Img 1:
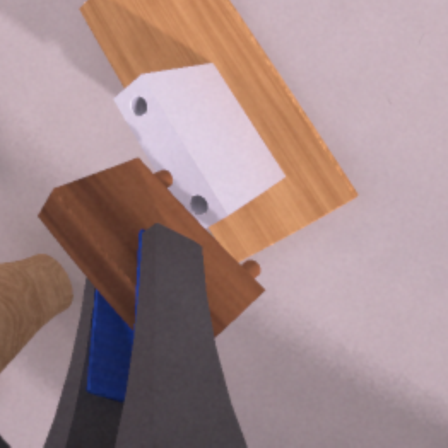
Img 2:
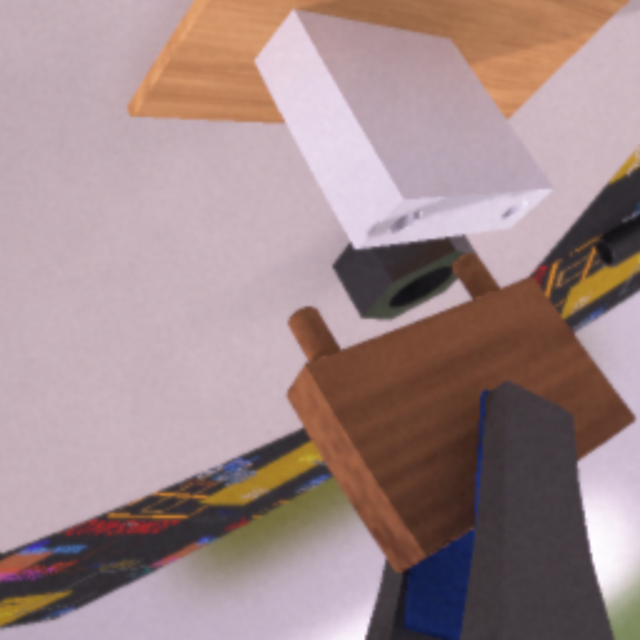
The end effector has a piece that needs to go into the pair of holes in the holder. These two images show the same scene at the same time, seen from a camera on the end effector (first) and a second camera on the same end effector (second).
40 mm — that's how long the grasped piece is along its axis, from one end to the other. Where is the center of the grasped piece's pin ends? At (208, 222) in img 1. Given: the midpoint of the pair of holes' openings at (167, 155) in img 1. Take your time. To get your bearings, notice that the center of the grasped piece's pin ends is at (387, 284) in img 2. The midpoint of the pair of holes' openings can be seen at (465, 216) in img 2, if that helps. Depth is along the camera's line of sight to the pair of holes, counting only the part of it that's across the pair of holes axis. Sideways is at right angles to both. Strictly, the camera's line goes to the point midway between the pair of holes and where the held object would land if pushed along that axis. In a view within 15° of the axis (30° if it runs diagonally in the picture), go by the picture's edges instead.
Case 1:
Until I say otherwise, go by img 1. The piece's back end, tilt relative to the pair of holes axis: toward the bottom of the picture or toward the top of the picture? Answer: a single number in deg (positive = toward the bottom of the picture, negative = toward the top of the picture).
1

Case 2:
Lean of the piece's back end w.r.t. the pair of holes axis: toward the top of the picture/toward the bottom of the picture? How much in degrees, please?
down, 1°
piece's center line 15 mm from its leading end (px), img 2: (437, 362)
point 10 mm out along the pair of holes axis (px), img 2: (494, 261)
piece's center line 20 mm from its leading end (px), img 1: (164, 250)
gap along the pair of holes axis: 7.9 mm

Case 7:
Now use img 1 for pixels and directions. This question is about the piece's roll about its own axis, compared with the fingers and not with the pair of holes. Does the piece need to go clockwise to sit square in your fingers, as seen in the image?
Yes

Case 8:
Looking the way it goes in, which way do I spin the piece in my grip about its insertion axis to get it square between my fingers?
Clockwise

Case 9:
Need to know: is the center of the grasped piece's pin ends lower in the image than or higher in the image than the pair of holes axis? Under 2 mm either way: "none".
lower

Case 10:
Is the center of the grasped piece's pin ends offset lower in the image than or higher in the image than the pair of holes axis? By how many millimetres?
lower, 21.5 mm

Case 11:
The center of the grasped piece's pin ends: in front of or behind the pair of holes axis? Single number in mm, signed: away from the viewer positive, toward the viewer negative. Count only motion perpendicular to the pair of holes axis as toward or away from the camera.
-7.8

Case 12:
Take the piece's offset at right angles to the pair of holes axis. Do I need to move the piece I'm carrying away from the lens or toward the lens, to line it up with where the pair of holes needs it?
I need to move it away from the lens.
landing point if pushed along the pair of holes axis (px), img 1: (223, 213)

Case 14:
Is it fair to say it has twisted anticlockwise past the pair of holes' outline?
Yes
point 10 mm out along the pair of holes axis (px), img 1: (147, 163)

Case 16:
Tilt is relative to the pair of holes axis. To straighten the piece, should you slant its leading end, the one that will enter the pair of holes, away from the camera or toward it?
away

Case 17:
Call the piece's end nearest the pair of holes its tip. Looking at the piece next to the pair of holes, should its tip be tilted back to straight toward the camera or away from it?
Its tip should be tilted back away from the camera.
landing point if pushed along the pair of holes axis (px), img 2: (364, 244)
